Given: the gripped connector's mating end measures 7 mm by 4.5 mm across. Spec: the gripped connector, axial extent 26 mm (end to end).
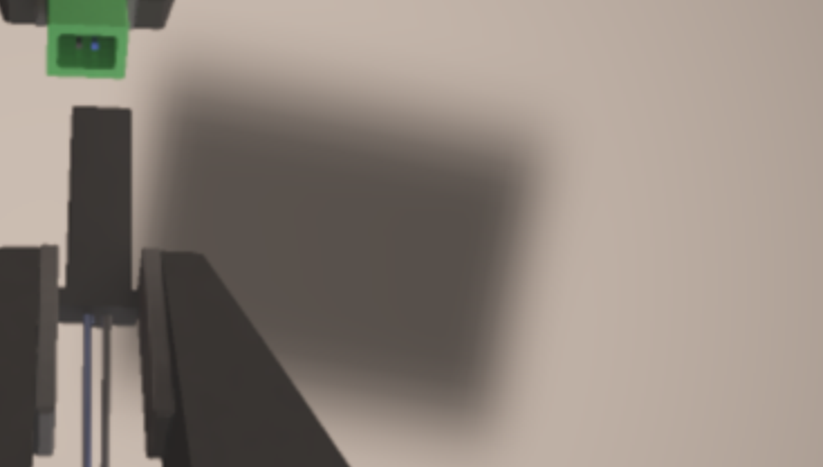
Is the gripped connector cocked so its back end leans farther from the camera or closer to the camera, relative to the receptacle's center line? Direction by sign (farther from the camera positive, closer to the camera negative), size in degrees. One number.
20

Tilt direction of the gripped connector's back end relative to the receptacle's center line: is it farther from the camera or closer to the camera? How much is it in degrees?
farther, 20°

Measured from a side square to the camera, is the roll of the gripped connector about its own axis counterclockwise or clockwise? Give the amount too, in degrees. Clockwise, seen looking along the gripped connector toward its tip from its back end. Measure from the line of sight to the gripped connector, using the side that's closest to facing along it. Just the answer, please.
clockwise, 3°

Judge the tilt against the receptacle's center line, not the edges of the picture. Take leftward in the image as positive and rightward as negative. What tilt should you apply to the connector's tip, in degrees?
2°

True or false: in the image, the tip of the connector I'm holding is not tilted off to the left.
True

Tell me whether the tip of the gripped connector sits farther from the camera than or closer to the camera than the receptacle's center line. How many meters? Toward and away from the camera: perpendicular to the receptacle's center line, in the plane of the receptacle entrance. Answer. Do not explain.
farther, 0.0023 m

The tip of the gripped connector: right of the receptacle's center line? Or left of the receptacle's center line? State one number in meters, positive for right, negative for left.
0.0014
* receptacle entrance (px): [86, 52]
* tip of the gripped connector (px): [100, 116]
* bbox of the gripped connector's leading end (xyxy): [70, 103, 132, 128]
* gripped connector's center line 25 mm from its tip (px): [97, 311]
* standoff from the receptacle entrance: 0.0111 m
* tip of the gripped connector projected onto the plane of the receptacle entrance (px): [98, 67]
